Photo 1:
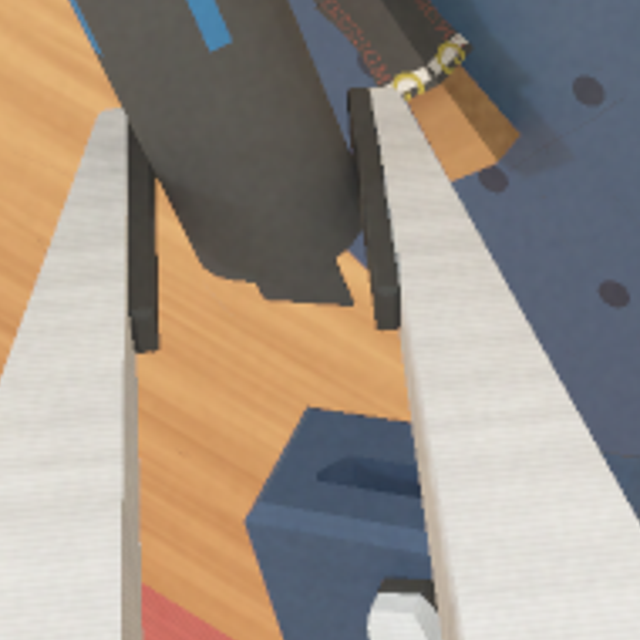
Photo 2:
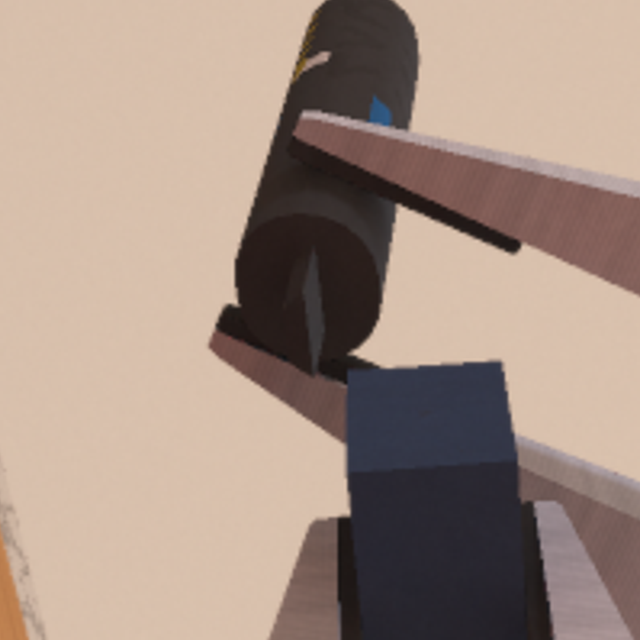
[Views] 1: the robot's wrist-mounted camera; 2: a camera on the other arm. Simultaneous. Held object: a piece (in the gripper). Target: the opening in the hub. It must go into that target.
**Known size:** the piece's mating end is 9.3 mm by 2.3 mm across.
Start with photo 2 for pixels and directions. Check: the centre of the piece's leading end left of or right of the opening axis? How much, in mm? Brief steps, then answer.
Tip at (297, 336), opening at (439, 458)
Gap along the axis ≈ 8.2 mm
Pushed straight in, it lands at (294, 376)
Its miss has a component of 143.1 px left
Scale that way ≈ 11.2 px/mm
Offset = 143.1 / 11.2 = 12.8 mm
Final answer: 12.8 mm left
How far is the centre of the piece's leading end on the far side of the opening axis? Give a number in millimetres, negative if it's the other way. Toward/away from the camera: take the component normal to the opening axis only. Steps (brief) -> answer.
Photo 2: tip at (297, 336), opening at (439, 458)
Photo 1: tip at (313, 294), opening at (376, 474)
Let g be the gap along the axis, d the offset away from photo 2's camera, and s the offset to the right in photo 2
s ≈ -12.8 mm
In photo 2 it looks 12.2 mm out along the axis: 0.48 g - 0.87 d - 0.07 s = 12.2
In photo 1 it looks 16.7 mm out along the axis: 0.7 g - 0.35 d - 0.63 s = 16.7
Solving: g = 8.1 mm, d = -8.5 mm
Final answer: -8.5
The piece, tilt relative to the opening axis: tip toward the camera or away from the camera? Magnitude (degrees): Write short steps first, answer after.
Tip at (297, 336)
50 mm back along its center line: (347, 119)
If it were straight, that would be at (308, 151)
The difference has a component of 33.6 px toward the camera
At about 8.41 px/mm, that's 33.6 / 8.41 = 4.0 mm
Its tail end leans asin(4.0 / 50) = 5° that way, so its tip points away from the camera
Final answer: 5 degrees away
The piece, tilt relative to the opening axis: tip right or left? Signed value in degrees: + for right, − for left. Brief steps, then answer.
Tip at (297, 336)
50 mm back along its center line: (347, 119)
If it were straight, that would be at (308, 151)
The difference has a component of 39.8 px right
At about 8.76 px/mm, that's 39.8 / 8.76 = 4.5 mm
Its tail end leans asin(4.5 / 50) = 5° that way, so its tip points left
Final answer: -5
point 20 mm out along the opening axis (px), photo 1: (328, 300)
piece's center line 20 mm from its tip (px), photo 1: (238, 130)
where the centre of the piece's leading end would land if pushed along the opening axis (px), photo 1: (331, 361)
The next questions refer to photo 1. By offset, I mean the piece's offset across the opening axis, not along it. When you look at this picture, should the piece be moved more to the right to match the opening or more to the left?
right
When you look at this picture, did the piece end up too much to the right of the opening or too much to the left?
left
